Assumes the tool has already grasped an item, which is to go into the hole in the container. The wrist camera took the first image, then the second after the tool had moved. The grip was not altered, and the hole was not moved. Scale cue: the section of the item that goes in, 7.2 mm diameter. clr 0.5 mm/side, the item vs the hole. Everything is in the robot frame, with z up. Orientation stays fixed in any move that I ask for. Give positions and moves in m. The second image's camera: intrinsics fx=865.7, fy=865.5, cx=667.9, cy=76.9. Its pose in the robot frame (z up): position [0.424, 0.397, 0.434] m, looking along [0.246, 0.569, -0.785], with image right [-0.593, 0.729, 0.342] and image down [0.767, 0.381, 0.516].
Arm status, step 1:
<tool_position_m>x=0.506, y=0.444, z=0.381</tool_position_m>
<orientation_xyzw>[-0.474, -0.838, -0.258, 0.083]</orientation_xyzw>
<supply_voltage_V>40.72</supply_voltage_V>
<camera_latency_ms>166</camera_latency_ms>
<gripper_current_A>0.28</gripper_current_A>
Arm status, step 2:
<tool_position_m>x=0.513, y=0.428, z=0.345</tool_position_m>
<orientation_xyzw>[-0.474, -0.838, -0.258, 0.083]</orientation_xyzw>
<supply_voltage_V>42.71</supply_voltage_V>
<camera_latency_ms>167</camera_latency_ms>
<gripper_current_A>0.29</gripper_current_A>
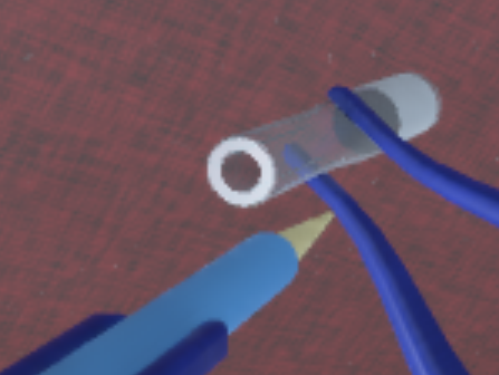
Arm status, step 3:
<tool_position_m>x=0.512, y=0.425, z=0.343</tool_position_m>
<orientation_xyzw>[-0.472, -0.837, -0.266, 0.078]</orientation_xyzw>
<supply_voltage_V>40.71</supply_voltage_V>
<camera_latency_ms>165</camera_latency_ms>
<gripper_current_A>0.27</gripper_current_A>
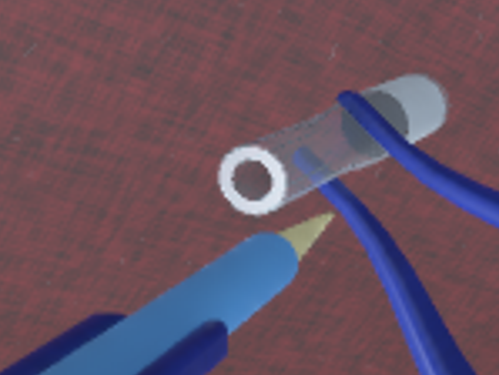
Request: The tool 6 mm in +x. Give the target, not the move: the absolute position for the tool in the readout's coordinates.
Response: x=0.518, y=0.425, z=0.343
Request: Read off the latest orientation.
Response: [-0.472, -0.837, -0.266, 0.078]
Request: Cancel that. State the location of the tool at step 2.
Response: x=0.513, y=0.428, z=0.345
